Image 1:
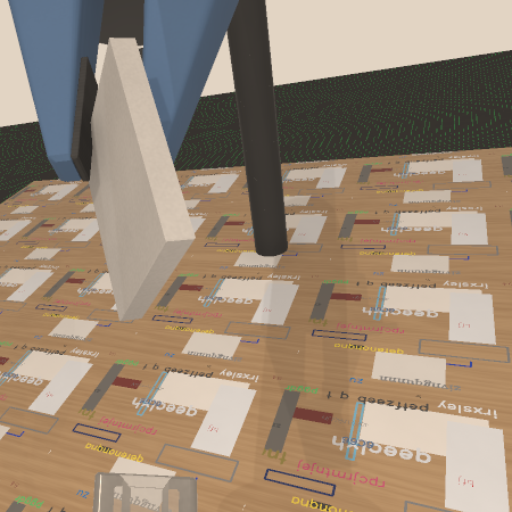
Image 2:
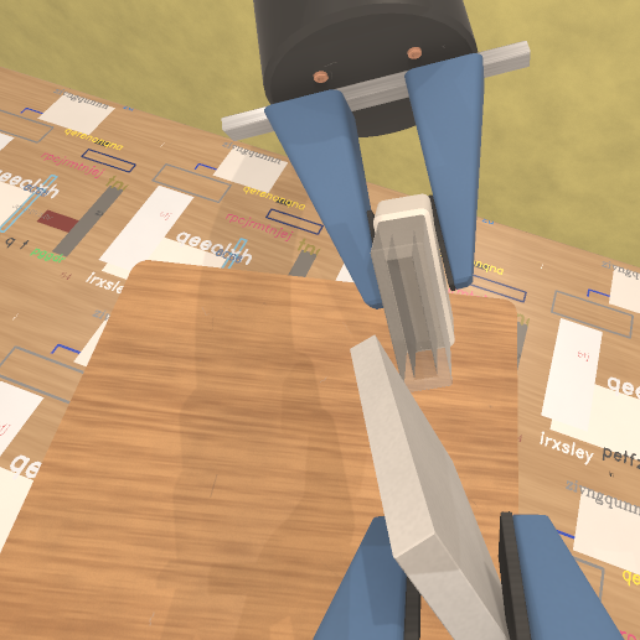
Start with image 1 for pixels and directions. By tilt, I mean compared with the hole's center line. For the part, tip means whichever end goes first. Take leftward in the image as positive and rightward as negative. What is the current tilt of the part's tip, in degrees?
-15°

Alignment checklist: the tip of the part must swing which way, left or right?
left

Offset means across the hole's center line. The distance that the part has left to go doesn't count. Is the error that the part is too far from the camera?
No

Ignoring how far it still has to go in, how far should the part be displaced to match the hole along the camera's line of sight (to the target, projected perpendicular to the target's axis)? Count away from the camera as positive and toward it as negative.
+2.8 mm

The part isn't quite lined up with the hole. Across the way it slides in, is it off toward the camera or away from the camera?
toward
